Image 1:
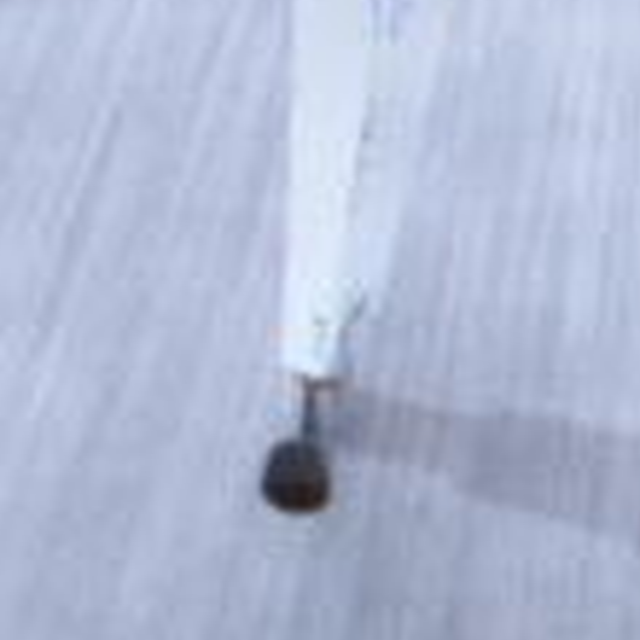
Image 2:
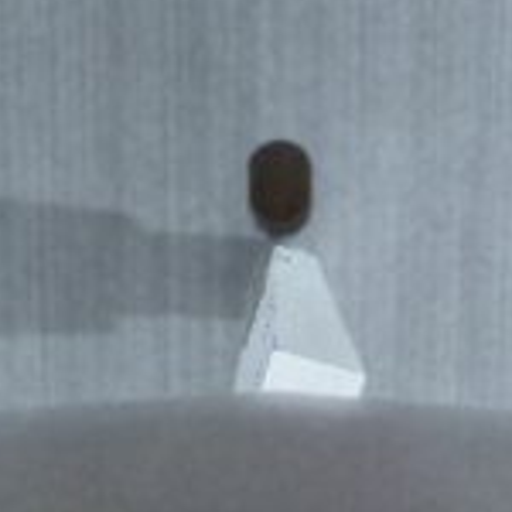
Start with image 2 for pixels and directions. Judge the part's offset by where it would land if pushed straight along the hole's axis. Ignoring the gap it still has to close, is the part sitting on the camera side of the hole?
No
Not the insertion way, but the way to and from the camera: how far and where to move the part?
7.0 mm closer to the camera
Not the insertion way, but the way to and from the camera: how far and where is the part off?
7.0 mm too far from the camera
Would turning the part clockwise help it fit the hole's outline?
No.
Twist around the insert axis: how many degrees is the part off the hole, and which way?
16.3°, clockwise
